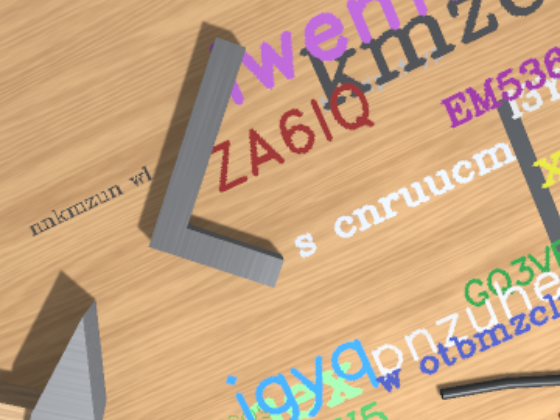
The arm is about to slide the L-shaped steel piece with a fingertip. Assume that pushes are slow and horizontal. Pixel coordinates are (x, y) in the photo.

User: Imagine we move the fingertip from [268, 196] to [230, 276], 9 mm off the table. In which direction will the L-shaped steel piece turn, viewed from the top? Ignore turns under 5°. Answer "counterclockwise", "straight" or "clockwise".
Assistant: clockwise
